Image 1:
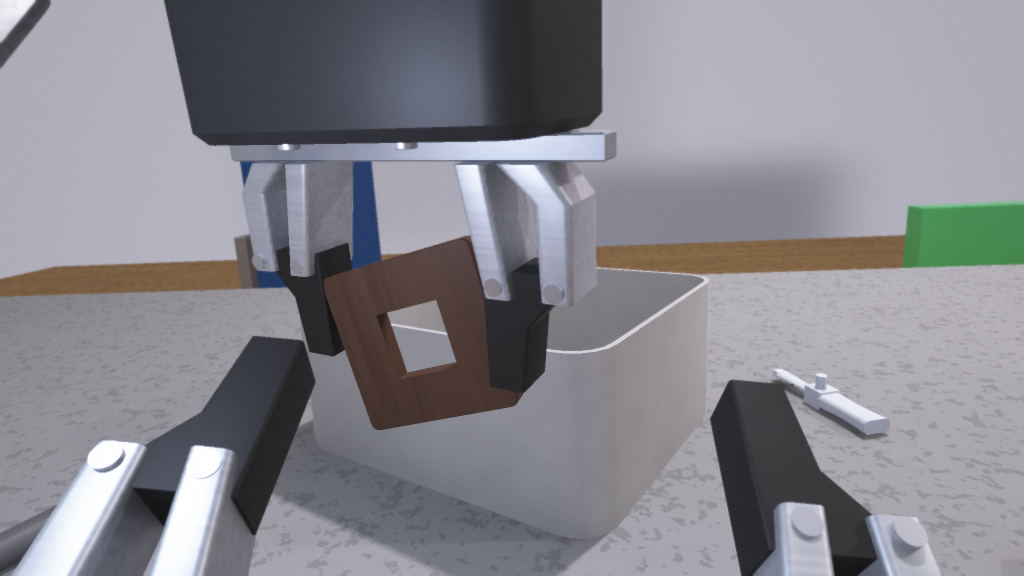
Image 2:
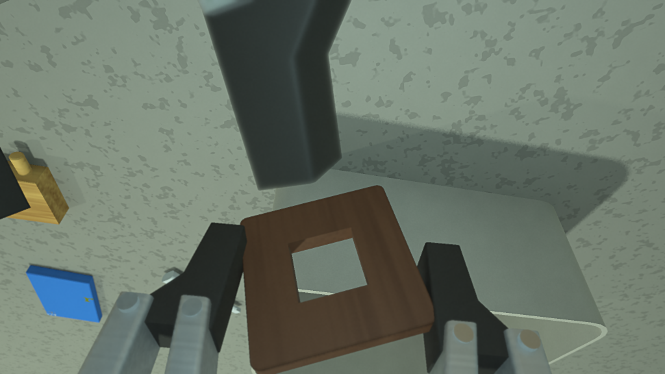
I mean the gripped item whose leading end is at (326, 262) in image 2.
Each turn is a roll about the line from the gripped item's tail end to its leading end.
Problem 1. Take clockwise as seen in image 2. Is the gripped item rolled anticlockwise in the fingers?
yes
